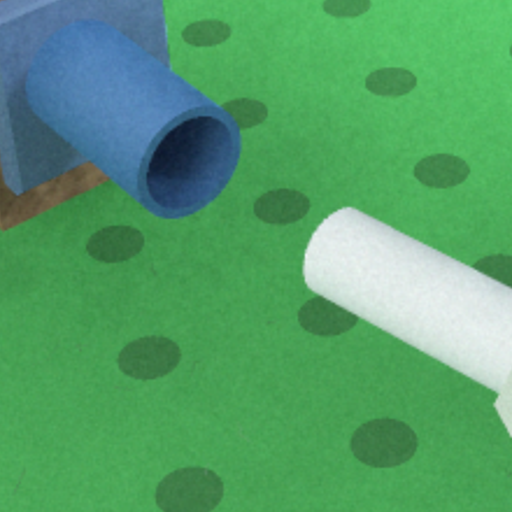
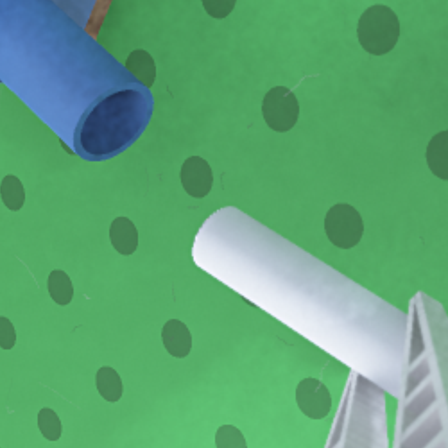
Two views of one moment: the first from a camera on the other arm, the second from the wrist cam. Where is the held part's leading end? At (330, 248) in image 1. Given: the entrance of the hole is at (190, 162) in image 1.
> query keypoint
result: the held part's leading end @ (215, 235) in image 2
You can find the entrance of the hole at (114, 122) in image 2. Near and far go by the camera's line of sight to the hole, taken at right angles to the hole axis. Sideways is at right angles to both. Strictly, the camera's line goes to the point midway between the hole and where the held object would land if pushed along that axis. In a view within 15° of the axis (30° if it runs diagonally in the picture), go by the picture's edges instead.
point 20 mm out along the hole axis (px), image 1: (254, 214)
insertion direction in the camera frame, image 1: [-0.62, -0.38, 0.69]
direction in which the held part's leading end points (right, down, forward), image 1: [-0.75, -0.31, 0.58]
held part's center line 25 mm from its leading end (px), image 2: (302, 291)
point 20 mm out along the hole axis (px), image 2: (168, 173)
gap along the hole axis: 0.0419 m
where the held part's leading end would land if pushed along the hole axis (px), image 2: (96, 122)
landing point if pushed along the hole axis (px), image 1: (188, 137)
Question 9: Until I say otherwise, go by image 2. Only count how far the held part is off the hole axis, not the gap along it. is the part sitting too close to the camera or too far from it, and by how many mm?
too close to the camera, 5.0 mm
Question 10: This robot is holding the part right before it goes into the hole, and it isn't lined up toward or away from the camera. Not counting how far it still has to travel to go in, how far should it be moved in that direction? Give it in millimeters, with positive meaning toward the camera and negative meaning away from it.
-5.0 mm
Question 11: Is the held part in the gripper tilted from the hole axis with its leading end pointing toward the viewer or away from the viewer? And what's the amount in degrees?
6° away
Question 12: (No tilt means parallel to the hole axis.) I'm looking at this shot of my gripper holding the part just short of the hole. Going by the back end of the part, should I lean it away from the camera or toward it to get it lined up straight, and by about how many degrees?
Away from the camera, 6°
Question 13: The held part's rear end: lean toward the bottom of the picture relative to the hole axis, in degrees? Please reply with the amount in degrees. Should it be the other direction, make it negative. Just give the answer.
-9
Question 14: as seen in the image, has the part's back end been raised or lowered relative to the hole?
it's been raised.
